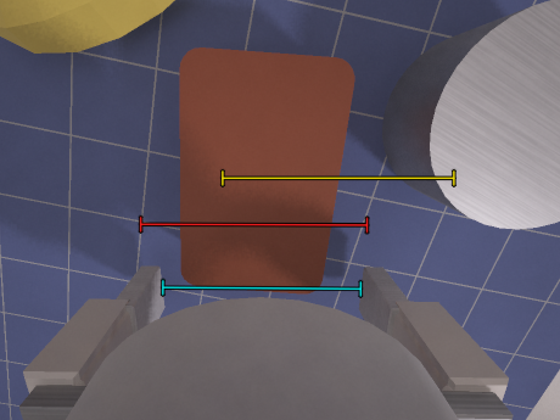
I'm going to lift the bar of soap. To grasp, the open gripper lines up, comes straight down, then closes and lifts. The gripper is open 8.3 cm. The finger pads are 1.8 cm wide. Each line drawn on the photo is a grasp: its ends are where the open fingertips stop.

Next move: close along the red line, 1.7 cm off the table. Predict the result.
It's held firmly, and lifts cleanly.
